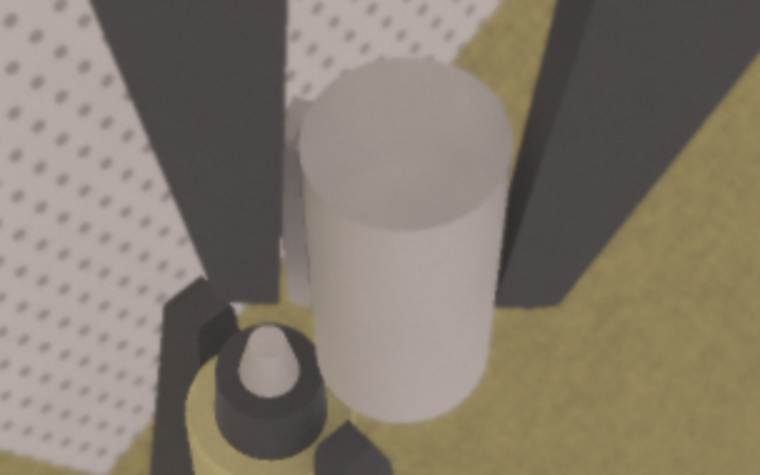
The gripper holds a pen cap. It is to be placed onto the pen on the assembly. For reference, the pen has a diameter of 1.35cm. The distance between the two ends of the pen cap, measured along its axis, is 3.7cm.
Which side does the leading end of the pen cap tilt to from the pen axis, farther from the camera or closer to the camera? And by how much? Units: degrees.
1.2° closer
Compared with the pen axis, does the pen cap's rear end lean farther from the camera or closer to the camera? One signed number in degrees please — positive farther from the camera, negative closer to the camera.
+1.2
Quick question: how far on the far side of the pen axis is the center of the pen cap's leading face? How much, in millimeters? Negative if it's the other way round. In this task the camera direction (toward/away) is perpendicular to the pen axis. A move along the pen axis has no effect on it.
-0.8
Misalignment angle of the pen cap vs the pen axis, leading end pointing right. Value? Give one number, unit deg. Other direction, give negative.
+2.7
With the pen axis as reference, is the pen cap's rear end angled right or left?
left
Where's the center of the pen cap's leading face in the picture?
(401, 347)
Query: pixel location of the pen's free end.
(267, 342)
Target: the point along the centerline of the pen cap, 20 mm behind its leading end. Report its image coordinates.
(403, 246)
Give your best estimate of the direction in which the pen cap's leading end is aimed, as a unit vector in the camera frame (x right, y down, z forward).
[0.08, 0.44, 0.90]
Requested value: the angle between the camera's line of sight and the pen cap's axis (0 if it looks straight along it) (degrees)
28.9
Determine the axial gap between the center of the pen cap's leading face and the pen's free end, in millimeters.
1.3
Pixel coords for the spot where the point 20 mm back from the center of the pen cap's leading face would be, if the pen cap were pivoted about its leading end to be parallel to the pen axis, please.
(413, 250)
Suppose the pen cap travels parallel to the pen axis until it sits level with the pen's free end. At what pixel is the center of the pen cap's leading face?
(400, 353)
